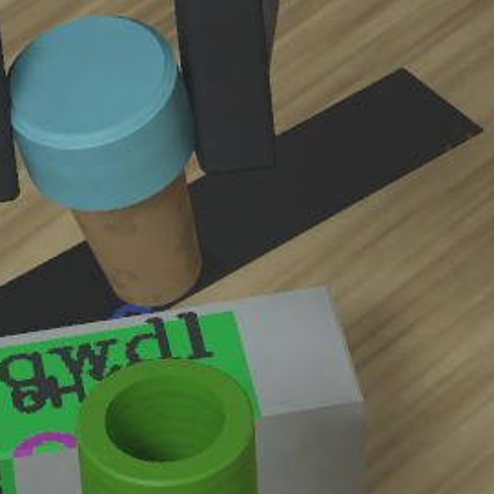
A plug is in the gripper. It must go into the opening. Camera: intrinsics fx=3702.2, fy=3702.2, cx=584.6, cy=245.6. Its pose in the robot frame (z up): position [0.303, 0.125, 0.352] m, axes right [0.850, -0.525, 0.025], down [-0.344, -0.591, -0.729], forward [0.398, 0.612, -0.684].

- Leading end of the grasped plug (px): (155, 270)

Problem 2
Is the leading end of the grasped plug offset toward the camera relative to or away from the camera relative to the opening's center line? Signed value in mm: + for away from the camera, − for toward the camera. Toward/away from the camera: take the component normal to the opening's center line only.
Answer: 0.0

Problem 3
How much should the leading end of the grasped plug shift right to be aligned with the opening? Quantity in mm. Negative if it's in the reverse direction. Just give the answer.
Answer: -0.2
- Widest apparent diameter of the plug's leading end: 93 px
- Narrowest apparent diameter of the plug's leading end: 69 px
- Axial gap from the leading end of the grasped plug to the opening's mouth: 21.6 mm
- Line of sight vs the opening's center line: 44°

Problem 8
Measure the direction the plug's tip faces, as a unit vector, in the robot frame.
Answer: [0.20, 0.03, -0.98]

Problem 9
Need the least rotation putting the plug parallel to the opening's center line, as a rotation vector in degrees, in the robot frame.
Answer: [-2, 12, 0]

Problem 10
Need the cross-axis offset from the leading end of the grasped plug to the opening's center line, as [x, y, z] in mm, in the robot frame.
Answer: [-0.2, 0.1, 0.0]
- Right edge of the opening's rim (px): (225, 413)
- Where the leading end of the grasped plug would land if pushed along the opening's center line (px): (166, 418)
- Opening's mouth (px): (165, 418)
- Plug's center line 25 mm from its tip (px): (98, 108)
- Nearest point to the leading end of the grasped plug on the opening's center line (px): (153, 270)

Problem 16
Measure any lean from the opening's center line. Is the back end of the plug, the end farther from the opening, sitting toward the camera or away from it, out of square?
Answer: Toward the camera

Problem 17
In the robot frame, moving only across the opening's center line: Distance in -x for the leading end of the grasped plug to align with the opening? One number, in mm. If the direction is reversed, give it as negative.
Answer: 0.2
